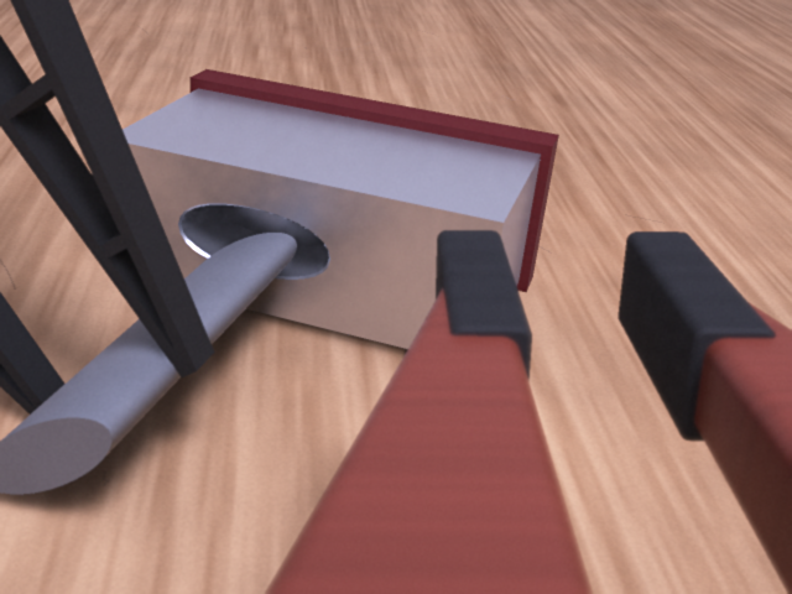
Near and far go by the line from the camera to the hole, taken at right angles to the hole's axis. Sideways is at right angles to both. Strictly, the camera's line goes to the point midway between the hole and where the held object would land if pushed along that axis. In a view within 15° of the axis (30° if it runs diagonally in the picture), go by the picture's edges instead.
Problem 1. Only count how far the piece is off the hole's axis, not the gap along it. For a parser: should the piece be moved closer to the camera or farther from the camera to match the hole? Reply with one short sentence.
It should be moved closer to the camera.
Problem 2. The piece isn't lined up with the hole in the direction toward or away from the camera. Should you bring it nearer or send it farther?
Nearer
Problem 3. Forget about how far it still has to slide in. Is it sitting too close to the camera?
No
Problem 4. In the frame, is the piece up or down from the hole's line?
It's down from the line in the frame.
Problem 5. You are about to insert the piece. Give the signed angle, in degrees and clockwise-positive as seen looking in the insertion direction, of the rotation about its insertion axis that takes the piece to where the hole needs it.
+37.2°
